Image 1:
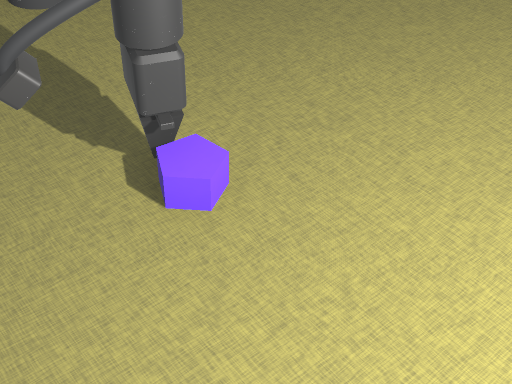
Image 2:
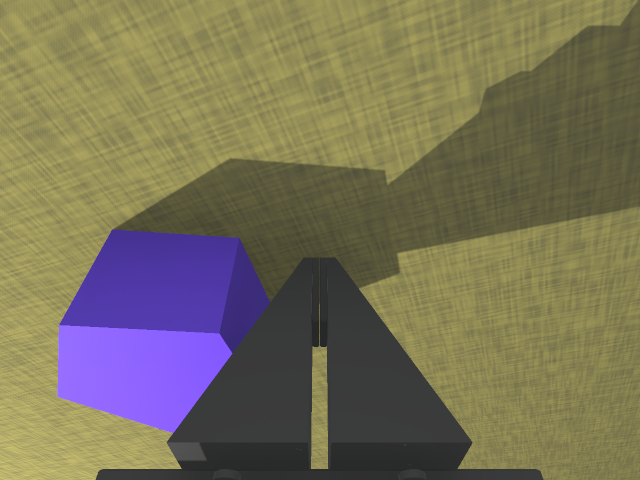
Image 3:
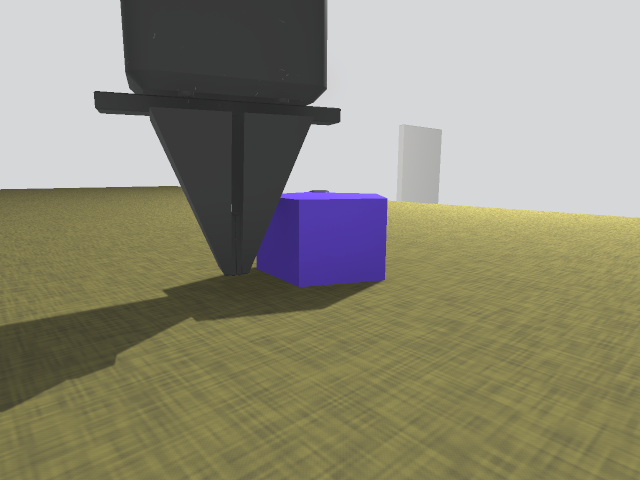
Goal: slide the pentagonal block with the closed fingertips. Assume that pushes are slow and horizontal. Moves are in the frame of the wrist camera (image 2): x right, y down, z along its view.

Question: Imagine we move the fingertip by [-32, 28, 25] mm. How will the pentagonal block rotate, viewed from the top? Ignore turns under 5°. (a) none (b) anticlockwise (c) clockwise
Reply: c
